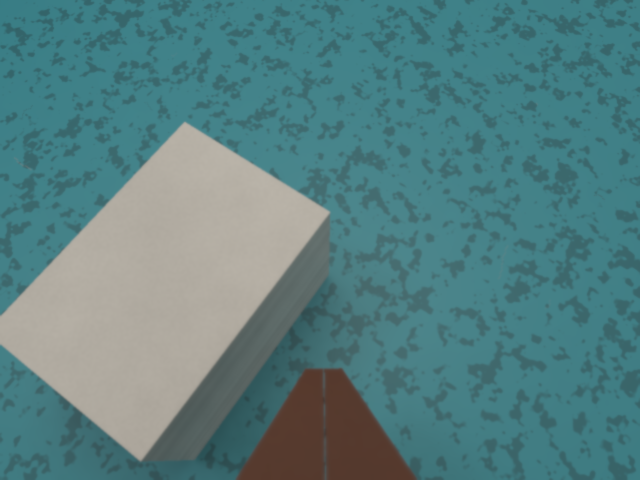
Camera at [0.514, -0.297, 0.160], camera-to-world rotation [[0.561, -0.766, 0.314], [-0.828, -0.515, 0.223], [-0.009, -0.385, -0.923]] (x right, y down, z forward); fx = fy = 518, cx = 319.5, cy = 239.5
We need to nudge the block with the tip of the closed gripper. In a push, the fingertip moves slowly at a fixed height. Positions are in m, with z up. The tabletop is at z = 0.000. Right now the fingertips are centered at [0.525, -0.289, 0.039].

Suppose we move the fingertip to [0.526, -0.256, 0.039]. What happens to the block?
It slides along with almost no turn.
